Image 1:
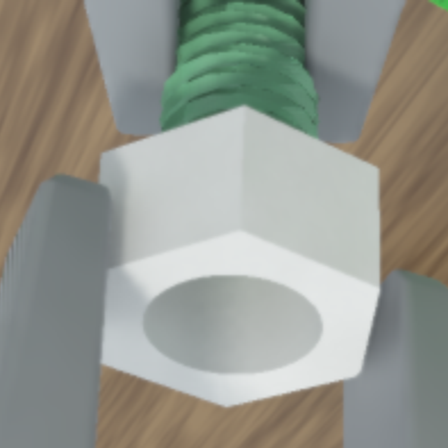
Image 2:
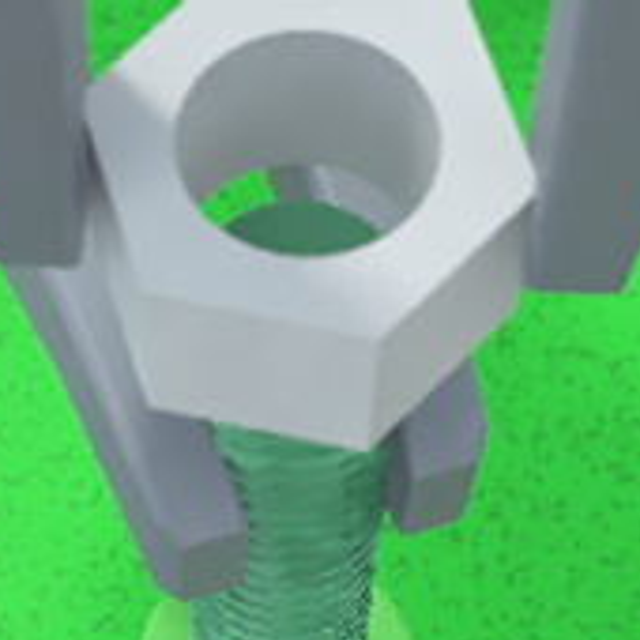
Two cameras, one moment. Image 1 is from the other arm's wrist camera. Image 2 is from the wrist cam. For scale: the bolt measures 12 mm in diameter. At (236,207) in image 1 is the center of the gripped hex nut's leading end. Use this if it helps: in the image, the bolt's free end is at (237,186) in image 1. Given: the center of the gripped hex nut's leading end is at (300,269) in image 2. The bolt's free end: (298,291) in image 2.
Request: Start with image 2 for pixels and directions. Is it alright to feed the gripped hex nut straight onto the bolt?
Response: Yes. It's lined up and straight, so push it straight on.
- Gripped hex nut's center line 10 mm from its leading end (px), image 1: (232,324)
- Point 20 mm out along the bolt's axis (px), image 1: (229,426)
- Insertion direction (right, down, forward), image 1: [0.03, -0.92, 0.38]
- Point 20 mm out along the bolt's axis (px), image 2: (314,24)
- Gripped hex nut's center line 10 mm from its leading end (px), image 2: (307,144)
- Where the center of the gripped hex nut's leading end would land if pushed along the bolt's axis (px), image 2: (298,291)
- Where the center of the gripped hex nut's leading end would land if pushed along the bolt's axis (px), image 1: (237,186)
